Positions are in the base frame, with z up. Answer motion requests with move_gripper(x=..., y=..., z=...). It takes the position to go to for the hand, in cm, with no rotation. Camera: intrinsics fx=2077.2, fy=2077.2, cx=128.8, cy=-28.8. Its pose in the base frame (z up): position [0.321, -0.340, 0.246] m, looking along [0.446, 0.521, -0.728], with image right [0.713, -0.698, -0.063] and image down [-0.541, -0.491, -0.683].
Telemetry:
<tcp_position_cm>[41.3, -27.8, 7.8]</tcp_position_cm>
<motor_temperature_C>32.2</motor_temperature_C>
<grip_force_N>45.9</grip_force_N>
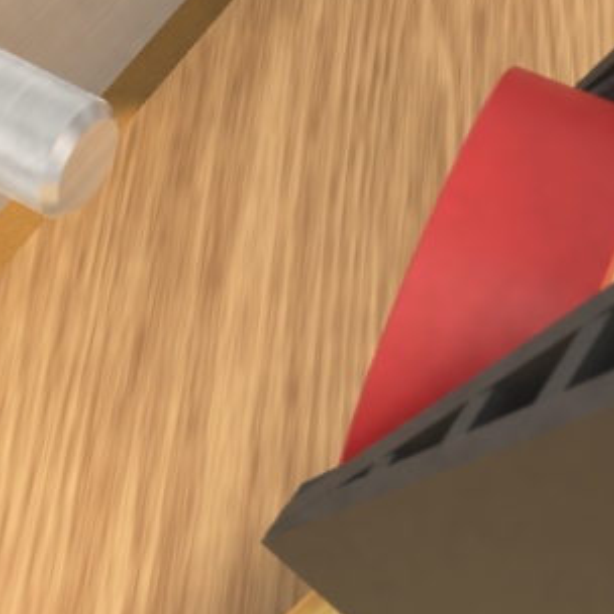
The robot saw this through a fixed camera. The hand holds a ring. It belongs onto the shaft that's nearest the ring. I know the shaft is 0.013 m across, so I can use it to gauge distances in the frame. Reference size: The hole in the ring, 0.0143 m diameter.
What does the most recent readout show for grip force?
45.9 N
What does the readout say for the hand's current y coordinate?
-27.8 cm
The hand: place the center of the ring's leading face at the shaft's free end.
move_gripper(x=40.3, y=-24.3, z=7.7)
